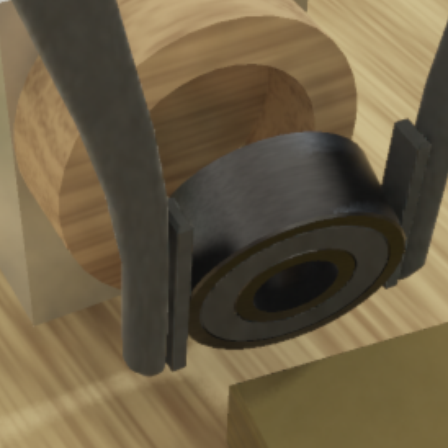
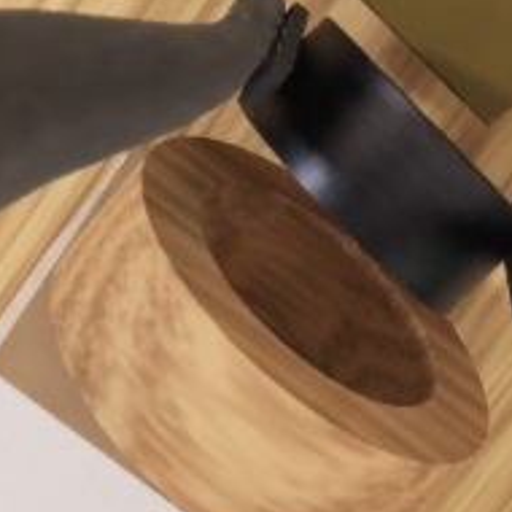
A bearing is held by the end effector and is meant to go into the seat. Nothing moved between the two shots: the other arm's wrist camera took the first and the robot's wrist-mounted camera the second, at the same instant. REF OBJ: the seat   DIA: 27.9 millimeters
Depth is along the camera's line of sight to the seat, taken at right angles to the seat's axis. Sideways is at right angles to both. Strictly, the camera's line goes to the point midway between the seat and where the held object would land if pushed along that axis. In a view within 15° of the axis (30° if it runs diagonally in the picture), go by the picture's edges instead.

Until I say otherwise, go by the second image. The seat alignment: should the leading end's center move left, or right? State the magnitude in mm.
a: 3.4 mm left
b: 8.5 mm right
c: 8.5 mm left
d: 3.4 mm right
d
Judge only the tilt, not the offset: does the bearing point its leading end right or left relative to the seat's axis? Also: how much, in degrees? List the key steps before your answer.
Leading end at (342, 207)
10 mm back along its center line: (419, 131)
If it were straight, that would be at (410, 128)
The difference has a component of 8.3 px right
At about 10.91 px/mm, that's 8.3 / 10.91 = 0.8 mm
Its tail end leans asin(0.8 / 10) = 5° that way, so its leading end points left
=> left, 5 deg
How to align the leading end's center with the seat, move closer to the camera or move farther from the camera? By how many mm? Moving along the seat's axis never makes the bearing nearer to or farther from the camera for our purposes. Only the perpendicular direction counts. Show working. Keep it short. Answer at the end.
The second image: leading end at (342, 207), seat at (321, 288)
The first image: leading end at (260, 207), seat at (214, 164)
Let g be the gap along the axis, d the offset away from the second image's camera, and s the offset to the right in the second image
s ≈ -3.4 mm
In the second image it looks 6.7 mm out along the axis: 0.92 g + 0.39 d + 0.01 s = 6.7
In the first image it looks 1.1 mm across the axis (right is positive): -0.66 d - 0.75 s = 1.1
Solving: g = 6.4 mm, d = 2.2 mm
=> closer, 2.2 mm
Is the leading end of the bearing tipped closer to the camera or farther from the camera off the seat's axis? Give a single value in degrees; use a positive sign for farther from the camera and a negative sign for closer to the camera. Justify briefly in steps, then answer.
If it were straight, the bearing would be seen about 70° from end-on
It's seen about 85° from end-on
Its tail end leans 85 - 70 = 15° farther from the camera, so its leading end points closer to the camera
=> -15
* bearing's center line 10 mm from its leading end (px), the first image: (291, 276)
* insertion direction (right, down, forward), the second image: [-0.63, 0.75, 0.19]
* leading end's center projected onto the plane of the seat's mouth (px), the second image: (299, 256)
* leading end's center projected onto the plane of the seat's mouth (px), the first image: (234, 175)
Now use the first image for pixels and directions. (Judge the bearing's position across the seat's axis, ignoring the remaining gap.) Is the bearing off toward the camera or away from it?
away
